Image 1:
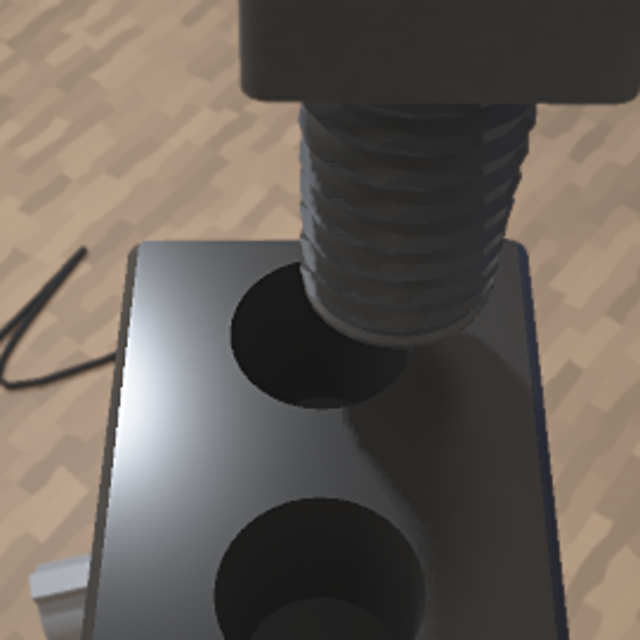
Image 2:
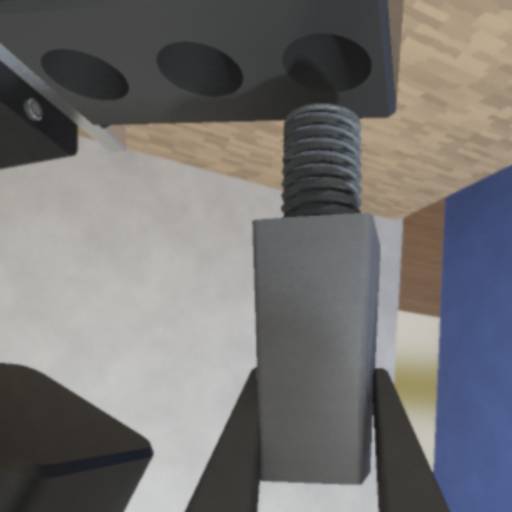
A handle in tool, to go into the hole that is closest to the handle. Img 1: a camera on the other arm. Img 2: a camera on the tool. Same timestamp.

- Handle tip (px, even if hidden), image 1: (396, 279)
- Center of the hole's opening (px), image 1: (322, 330)
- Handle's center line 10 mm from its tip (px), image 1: (408, 176)
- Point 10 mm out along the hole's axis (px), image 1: (321, 252)
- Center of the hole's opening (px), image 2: (326, 65)
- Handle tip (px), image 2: (322, 123)
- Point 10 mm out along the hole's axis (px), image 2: (322, 114)
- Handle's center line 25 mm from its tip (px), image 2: (321, 244)
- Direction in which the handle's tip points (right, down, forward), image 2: [0.01, -0.99, 0.13]
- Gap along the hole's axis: 0.8 cm
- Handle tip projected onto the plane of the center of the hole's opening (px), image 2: (325, 85)
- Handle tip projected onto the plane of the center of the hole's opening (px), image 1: (389, 342)
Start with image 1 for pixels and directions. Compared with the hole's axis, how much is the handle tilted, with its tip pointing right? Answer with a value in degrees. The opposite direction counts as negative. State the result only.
-1
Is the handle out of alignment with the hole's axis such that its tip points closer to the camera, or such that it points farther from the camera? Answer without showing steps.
Closer
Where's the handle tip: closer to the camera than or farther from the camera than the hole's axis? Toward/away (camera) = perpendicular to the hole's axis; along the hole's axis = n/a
Closer
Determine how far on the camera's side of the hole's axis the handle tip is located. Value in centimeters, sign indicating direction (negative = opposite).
0.1
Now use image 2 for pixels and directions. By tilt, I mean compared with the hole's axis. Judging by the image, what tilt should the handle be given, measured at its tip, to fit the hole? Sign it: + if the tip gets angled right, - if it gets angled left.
4°
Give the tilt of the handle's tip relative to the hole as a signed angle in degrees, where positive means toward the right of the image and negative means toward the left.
-4°
